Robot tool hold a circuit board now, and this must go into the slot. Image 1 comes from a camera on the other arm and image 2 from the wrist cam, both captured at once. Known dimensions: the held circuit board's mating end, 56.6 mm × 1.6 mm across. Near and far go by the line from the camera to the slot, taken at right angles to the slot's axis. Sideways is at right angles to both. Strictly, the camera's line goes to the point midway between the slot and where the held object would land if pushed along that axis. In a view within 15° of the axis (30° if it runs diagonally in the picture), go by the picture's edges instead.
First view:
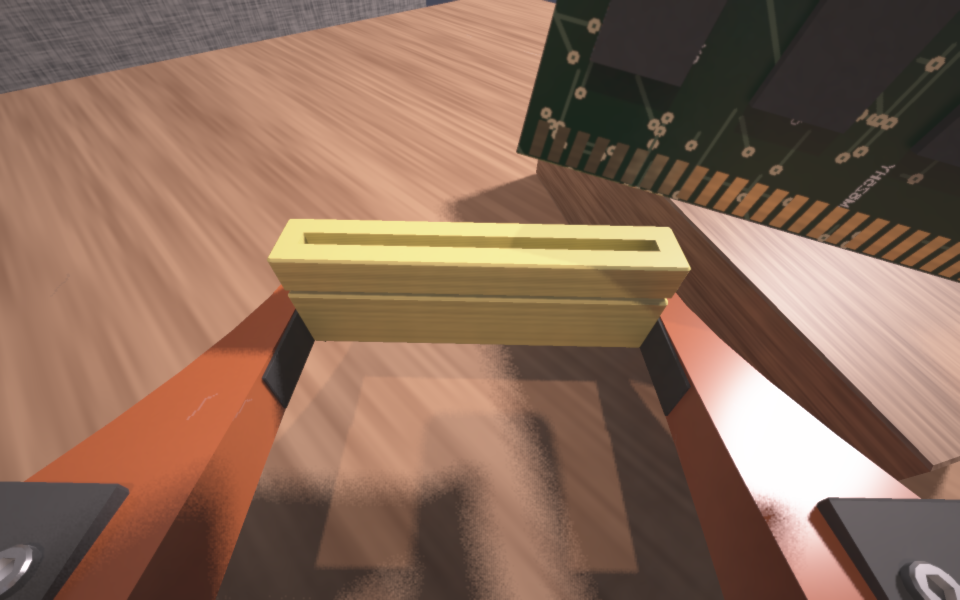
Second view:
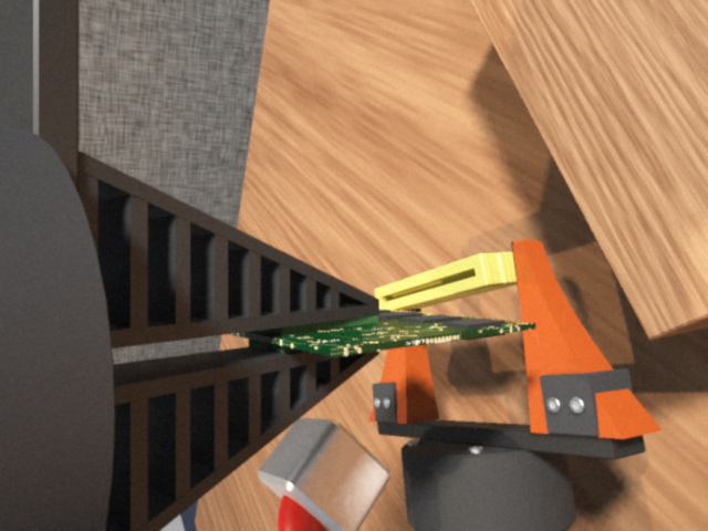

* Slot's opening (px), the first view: (479, 241)
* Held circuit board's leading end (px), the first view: (771, 225)
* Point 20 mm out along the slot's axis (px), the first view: (482, 114)
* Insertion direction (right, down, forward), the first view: [-0.02, 0.64, 0.77]
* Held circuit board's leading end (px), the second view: (451, 317)
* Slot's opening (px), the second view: (422, 287)
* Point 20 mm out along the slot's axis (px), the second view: (377, 292)
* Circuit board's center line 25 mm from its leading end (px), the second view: (392, 323)
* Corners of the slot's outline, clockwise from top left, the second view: (380, 296), (474, 267), (476, 276), (381, 303)
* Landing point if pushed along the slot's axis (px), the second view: (488, 312)
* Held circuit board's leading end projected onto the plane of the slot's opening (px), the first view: (702, 312)
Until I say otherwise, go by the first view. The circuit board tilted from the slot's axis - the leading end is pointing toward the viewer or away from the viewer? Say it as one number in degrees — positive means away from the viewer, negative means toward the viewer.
-4.7
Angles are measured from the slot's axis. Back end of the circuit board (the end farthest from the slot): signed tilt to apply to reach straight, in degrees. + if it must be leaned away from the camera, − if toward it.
-4.7°
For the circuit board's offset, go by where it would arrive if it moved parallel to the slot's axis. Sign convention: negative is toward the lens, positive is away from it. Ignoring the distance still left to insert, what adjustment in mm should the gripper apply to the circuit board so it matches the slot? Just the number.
1.0
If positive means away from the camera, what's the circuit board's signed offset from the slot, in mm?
-1.0 mm
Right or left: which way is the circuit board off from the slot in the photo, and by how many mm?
Right, 33.9 mm
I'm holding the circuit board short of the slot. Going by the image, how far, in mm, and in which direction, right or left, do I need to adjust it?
33.9 mm, left
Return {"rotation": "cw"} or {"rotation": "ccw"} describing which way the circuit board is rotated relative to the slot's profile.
{"rotation": "cw"}
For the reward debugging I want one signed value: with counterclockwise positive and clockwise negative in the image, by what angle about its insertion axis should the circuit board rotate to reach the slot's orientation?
12.7°
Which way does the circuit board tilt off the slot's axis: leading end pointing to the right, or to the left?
Left
